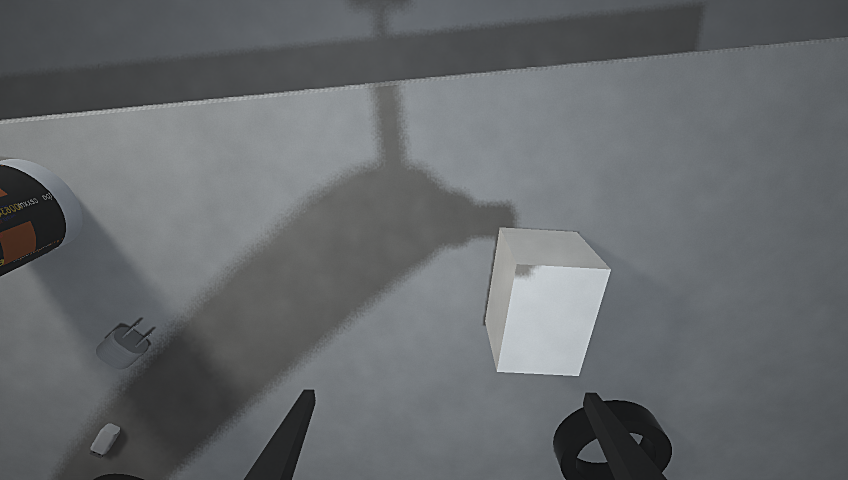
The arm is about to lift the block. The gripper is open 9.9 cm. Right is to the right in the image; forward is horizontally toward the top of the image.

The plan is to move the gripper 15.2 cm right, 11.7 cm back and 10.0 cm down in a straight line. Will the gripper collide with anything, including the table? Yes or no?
No
